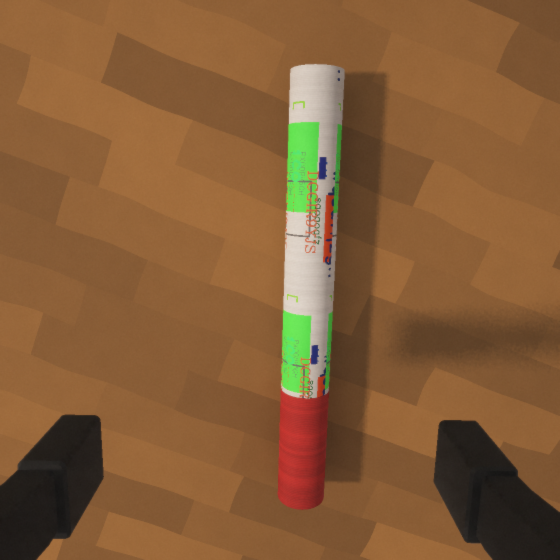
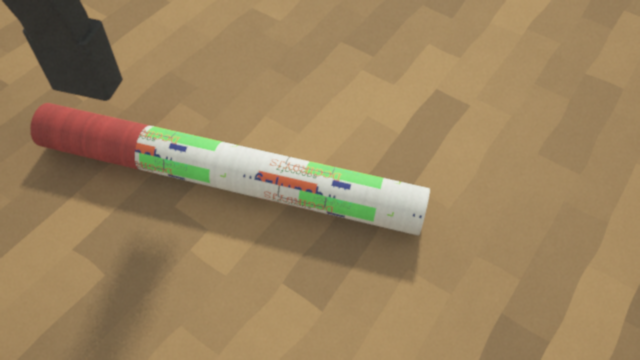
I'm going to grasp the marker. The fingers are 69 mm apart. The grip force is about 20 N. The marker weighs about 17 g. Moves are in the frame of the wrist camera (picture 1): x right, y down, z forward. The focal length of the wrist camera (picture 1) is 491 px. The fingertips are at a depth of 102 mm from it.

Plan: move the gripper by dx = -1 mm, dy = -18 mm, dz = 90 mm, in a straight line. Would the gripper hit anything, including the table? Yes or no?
Yes

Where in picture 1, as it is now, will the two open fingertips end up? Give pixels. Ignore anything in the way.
[183, 322] and [360, 325]
